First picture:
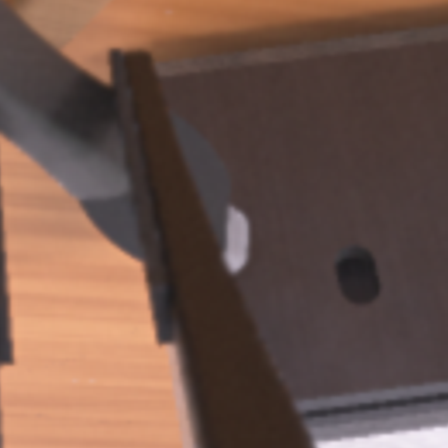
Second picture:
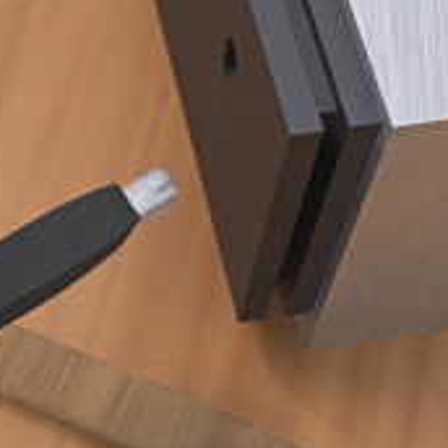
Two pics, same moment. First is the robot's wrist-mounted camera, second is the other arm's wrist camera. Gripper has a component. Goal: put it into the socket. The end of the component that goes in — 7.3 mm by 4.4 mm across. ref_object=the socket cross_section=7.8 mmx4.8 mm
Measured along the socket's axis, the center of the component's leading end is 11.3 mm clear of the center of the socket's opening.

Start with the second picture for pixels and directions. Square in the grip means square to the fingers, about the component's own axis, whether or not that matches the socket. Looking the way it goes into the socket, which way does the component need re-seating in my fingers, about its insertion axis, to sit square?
Counterclockwise
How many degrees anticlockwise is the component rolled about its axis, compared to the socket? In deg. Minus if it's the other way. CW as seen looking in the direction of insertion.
-14.4
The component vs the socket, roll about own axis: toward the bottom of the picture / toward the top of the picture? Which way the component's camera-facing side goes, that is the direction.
down
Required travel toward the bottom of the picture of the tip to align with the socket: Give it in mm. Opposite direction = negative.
-13
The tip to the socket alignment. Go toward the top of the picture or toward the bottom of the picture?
up
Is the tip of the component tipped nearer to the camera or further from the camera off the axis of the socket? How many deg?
16.0 degrees further
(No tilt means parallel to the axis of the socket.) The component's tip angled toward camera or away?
away
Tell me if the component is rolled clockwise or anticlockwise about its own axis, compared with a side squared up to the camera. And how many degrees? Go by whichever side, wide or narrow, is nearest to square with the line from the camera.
9.0 degrees anticlockwise
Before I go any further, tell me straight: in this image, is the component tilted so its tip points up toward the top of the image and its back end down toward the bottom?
Yes
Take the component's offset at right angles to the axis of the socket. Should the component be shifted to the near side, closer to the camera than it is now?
No
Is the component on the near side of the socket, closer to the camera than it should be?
Yes
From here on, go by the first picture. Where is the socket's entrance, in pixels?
[357, 274]
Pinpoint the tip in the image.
[230, 243]
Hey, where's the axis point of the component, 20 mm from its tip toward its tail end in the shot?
[153, 185]
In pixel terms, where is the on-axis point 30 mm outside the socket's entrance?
[381, 156]
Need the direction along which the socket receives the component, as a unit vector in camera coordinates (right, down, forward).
[0.07, 0.53, 0.84]
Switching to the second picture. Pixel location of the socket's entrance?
[230, 63]
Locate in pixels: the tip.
[163, 188]
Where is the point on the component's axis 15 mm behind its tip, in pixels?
[57, 252]
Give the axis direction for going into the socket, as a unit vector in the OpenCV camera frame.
[0.99, -0.14, 0.01]
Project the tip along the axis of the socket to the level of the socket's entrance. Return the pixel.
[259, 175]
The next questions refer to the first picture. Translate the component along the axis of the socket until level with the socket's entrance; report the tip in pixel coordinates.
[228, 283]
